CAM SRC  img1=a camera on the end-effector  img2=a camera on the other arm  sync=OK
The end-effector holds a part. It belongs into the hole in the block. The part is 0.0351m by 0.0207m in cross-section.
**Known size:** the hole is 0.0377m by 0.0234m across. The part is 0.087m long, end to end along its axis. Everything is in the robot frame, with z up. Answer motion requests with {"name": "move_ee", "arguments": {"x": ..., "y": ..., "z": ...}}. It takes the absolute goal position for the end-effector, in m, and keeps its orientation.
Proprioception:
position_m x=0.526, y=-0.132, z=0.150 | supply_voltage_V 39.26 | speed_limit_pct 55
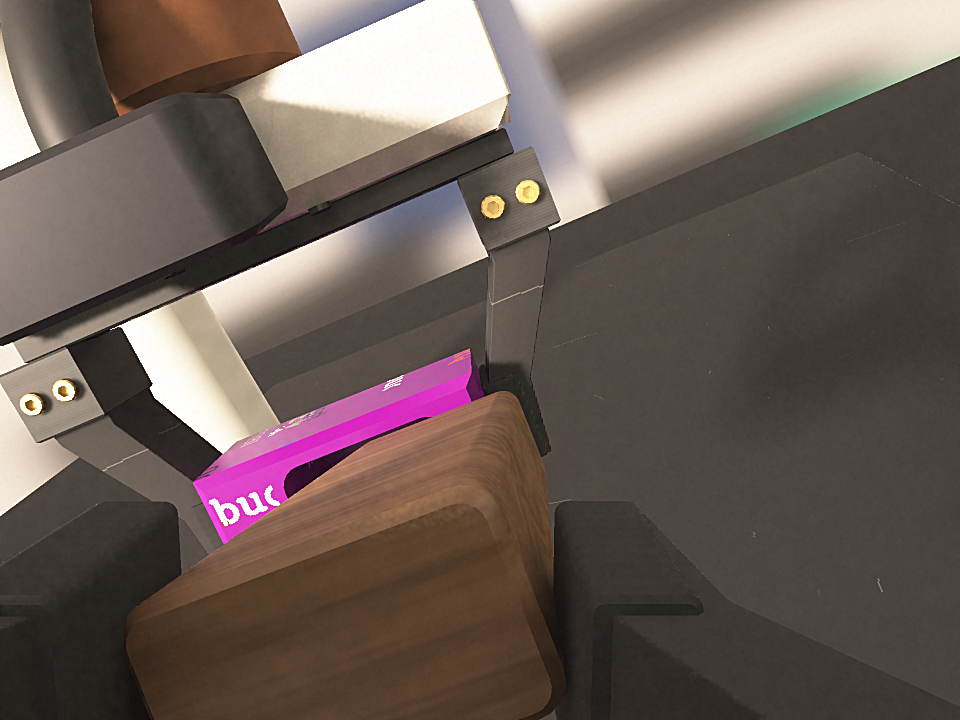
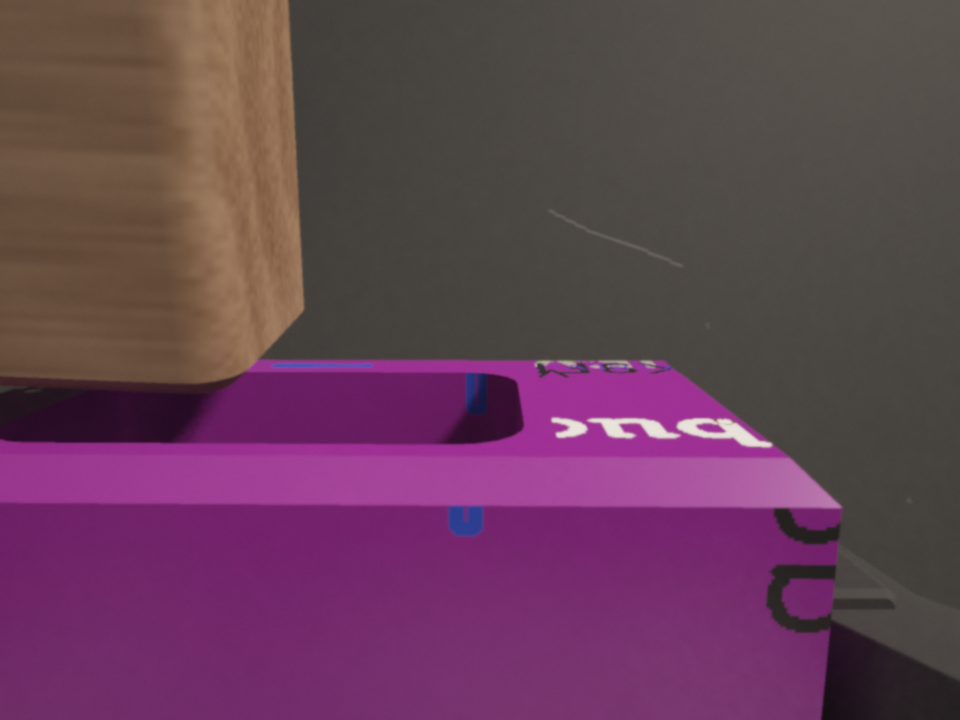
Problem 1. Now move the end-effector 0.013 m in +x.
{"name": "move_ee", "arguments": {"x": 0.539, "y": -0.132, "z": 0.150}}
